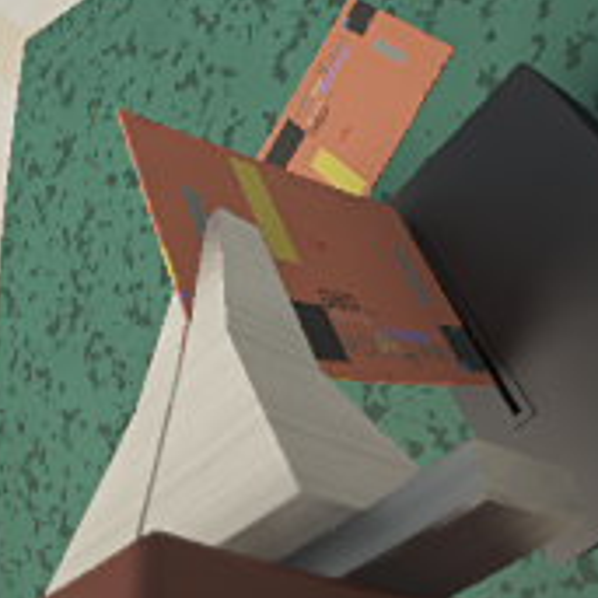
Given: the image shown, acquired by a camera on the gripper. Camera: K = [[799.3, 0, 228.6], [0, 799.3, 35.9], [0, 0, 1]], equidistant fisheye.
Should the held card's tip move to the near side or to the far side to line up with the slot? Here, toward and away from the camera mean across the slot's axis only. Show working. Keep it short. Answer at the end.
Tip at (441, 292), slot at (457, 318)
Gap along the axis ≈ 0.1 mm
Pushed straight in, it lands at (441, 292)
Its miss has a component of 21.3 px to the far side
Scale that way ≈ 3.59 px/mm
Offset = 21.3 / 3.59 = 5.9 mm
Answer: Near side
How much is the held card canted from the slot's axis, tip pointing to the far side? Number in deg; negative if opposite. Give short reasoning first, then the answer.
If it were straight, the held card would be seen about 33° from end-on
It's seen about 33° from end-on
Its tail end leans 33 - 33 = 0°
Answer: 0
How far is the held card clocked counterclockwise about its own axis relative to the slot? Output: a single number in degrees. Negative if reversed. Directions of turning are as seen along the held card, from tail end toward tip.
-3
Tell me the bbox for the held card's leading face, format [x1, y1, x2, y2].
[393, 211, 493, 382]
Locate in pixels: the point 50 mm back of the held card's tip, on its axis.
(302, 261)
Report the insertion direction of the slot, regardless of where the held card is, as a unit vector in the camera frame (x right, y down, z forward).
[0.72, 0.35, 0.60]
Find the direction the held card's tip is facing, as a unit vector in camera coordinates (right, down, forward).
[0.72, 0.35, 0.60]
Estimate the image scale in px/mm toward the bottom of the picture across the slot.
4.3
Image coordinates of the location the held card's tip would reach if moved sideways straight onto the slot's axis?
(457, 318)
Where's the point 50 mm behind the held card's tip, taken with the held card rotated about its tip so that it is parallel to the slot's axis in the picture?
(302, 261)
